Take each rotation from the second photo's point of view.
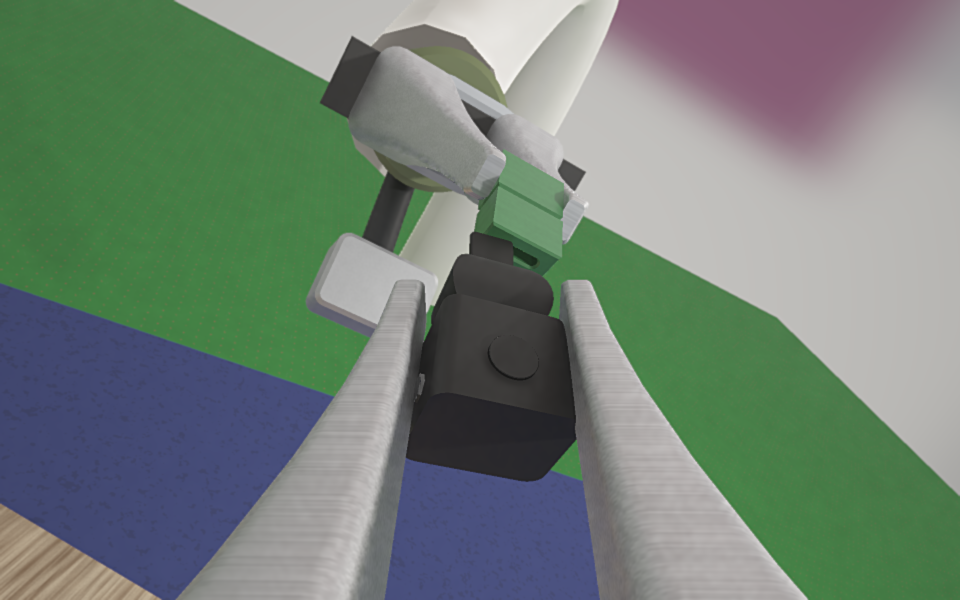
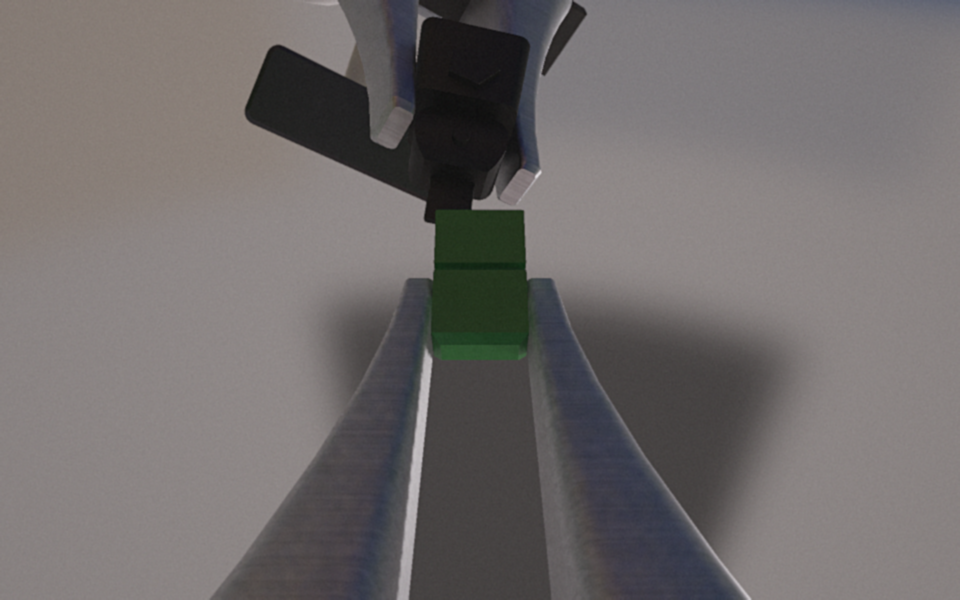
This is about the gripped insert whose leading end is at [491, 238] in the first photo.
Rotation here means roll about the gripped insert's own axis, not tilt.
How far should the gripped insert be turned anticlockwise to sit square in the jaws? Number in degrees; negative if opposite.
-20
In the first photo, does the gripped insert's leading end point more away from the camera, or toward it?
Away
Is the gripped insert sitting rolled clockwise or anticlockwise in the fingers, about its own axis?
Anticlockwise
